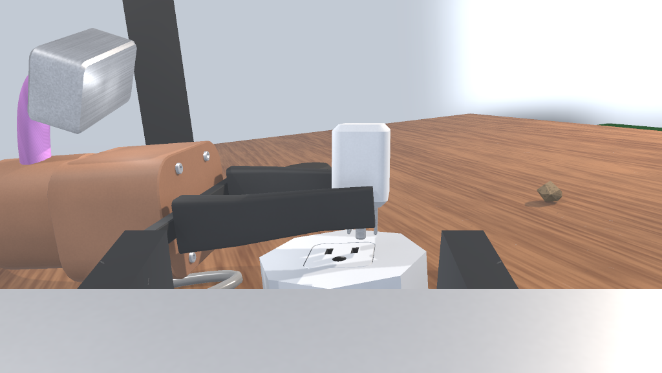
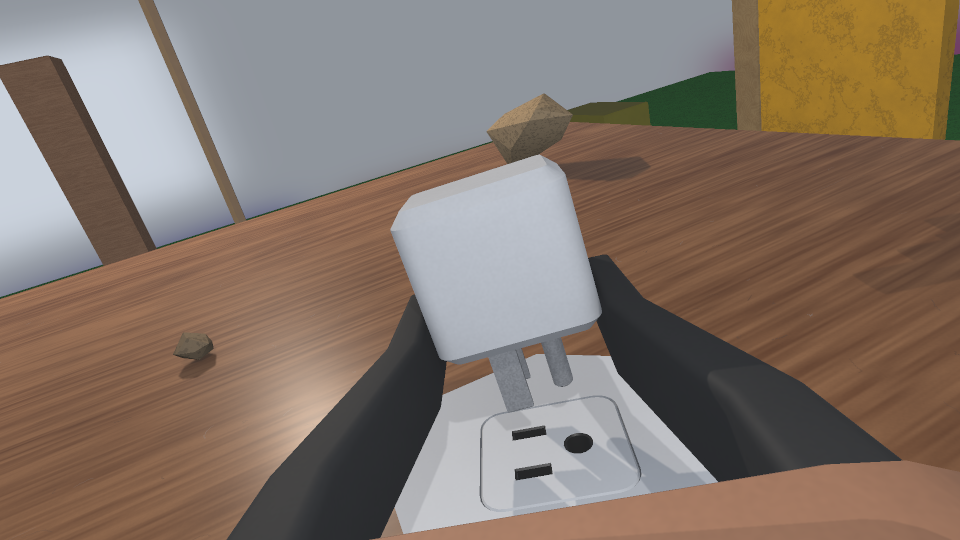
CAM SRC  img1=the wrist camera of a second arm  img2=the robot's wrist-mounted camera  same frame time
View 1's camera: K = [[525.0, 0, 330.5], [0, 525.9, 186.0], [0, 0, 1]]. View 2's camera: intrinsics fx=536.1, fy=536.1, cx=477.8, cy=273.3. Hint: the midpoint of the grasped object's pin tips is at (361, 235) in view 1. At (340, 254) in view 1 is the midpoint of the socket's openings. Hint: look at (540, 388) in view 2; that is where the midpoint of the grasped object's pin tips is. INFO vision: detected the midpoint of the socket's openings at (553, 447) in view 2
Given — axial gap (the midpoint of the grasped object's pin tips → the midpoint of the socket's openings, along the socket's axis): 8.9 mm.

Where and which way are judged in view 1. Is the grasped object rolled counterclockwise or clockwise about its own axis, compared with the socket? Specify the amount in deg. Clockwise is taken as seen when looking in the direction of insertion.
0°

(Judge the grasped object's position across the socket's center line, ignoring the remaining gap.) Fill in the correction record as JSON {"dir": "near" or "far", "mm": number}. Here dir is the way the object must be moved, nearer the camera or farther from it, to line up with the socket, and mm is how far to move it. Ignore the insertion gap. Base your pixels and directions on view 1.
{"dir": "far", "mm": 1.1}

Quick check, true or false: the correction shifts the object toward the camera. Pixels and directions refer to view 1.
False

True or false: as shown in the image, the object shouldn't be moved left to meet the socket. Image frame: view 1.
False

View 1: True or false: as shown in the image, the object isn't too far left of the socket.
True

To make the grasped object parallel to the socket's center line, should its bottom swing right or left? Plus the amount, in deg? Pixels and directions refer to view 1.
5° right

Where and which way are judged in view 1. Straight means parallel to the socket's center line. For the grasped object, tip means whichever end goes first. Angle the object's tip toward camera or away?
away

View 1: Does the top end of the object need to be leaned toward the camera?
Yes
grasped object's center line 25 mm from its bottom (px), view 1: (362, 183)
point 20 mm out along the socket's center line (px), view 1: (337, 214)
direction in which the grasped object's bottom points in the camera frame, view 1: [0.00, 0.99, 0.14]
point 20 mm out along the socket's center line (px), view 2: (536, 375)
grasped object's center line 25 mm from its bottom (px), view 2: (510, 296)
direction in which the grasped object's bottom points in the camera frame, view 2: [0.31, 0.90, 0.30]
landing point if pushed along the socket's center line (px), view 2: (547, 417)
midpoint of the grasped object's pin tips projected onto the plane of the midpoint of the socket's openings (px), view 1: (363, 253)
